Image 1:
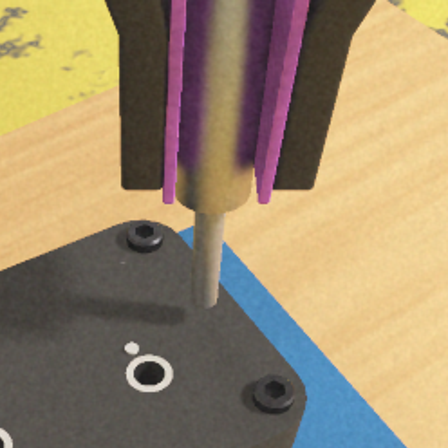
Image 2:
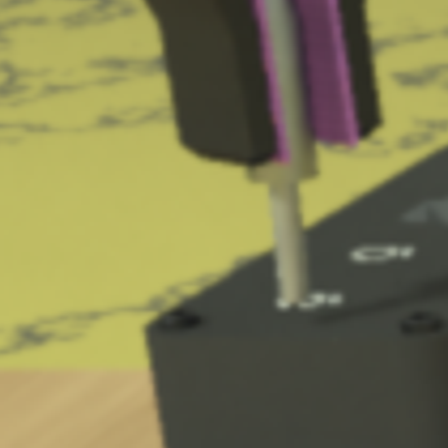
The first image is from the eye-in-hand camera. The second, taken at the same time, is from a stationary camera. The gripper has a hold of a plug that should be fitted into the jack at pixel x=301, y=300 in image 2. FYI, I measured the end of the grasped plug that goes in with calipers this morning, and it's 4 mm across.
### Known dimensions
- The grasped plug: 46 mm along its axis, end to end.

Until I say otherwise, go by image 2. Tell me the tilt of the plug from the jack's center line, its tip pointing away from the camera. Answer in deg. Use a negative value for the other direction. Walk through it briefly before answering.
If it were straight, the plug would be seen about 75° from end-on
It's seen about 74° from end-on
Its top leans 75 - 74 = 1° toward the camera, so its tip points away from the camera
Answer: +1
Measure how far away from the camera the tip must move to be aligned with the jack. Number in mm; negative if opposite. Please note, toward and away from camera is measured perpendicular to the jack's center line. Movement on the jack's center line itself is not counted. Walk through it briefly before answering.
Image 2: tip at (296, 303), jack at (301, 300)
Image 1: tip at (203, 302), jack at (149, 373)
Let g be the gap along the axis, d the offset away from image 2's camera, and s the offset to the right in image 2
s ≈ -0.8 mm
In image 2 it looks -0.3 mm out along the axis: 0.97 g + 0.25 d = -0.3
In image 1 it looks 10.3 mm out along the axis: 0.64 g - 0.65 d + 0.41 s = 10.3
Solving: g = 3.1 mm, d = -13.3 mm
Answer: +13.3
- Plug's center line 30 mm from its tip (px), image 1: (219, 88)
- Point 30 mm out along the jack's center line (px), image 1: (153, 187)
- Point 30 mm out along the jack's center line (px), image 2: (269, 90)
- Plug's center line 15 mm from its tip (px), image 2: (284, 197)
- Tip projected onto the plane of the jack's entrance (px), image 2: (299, 325)
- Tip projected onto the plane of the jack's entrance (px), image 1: (201, 317)
